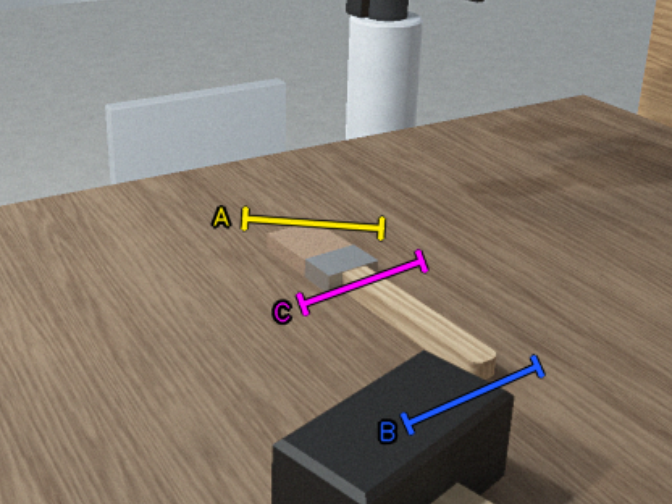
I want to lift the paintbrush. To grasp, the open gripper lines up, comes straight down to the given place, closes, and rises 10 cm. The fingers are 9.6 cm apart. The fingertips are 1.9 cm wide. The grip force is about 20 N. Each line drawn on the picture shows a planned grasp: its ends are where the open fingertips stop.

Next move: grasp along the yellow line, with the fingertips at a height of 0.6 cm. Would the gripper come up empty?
Yes
